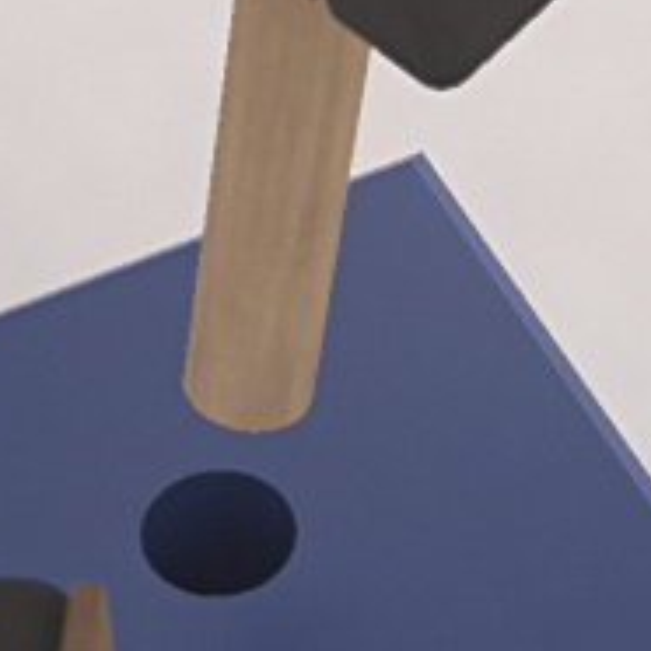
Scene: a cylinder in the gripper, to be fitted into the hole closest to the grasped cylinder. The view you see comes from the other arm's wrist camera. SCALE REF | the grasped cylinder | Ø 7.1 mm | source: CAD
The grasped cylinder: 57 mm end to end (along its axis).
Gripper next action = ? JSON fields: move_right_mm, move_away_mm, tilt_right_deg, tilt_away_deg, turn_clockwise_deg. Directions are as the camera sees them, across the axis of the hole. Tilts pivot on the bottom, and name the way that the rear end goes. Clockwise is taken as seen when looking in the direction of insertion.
{"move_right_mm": -2.2, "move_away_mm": -0.3, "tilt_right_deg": -9, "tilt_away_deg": -9, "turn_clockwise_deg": 0}

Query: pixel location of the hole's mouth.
(218, 532)

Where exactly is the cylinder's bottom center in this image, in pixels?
(247, 391)

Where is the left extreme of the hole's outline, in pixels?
(140, 537)

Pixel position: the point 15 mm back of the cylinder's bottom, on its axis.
(279, 180)

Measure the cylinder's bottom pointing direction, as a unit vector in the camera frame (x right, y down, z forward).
[-0.17, 0.71, 0.69]

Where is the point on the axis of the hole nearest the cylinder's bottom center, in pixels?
(208, 398)

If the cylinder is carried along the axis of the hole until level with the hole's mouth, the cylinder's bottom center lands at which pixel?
(255, 526)

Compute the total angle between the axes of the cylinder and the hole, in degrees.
12
